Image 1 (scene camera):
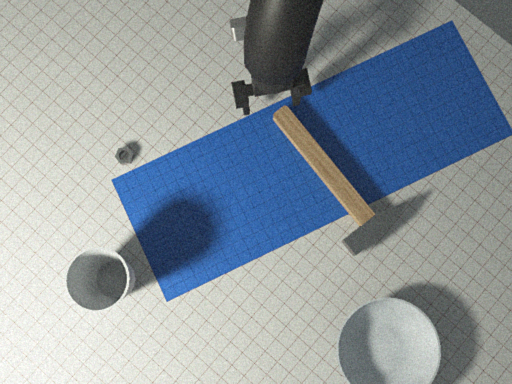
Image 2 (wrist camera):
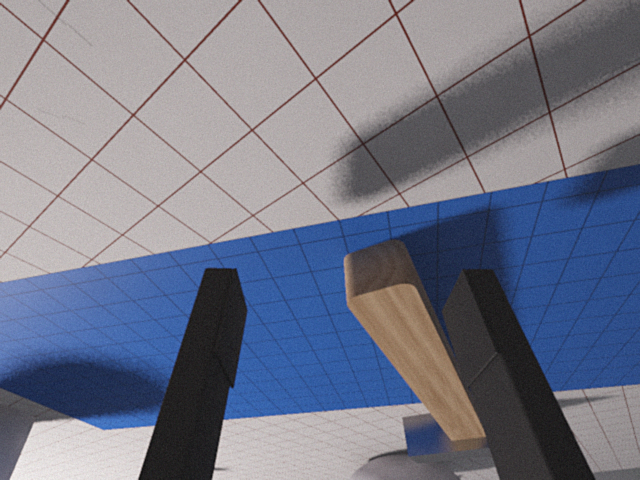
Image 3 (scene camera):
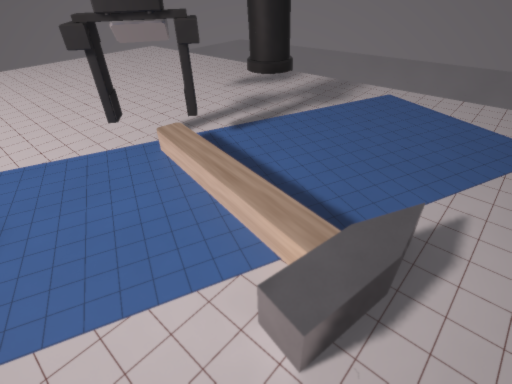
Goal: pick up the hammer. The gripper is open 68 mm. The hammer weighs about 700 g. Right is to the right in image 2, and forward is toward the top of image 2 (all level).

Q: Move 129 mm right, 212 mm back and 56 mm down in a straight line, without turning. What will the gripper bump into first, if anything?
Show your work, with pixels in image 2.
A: Path of the gripper's tip: (347, 290) to (472, 378)
Height above the table: 30 mm to -27 mm
After 135 mm, a finger hits the table at (503, 349).
Answer: The table
